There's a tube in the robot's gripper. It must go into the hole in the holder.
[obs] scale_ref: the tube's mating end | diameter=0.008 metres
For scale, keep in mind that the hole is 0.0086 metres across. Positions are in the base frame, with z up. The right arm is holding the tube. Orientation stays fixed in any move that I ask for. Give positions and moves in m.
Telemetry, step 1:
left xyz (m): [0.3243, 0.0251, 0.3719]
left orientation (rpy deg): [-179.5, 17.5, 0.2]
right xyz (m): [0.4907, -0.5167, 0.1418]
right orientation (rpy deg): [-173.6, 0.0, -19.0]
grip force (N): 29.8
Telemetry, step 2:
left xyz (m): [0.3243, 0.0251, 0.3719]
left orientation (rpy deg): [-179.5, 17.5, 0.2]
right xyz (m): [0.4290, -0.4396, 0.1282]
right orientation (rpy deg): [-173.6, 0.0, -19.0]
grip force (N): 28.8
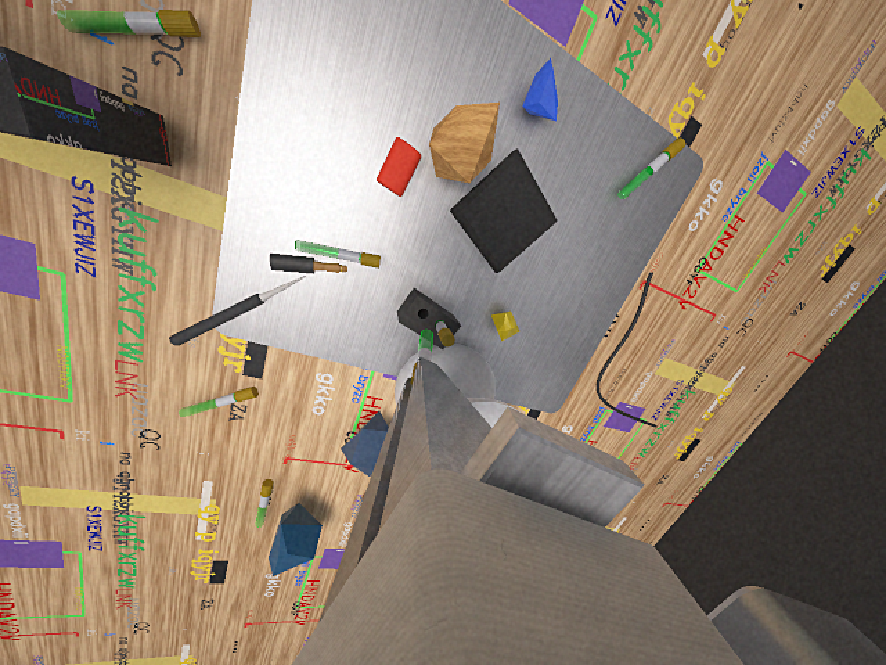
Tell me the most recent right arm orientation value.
[-173.6, 0.0, -19.0]
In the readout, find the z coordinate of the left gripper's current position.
0.3719 m
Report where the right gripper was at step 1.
[0.4907, -0.5167, 0.1418]
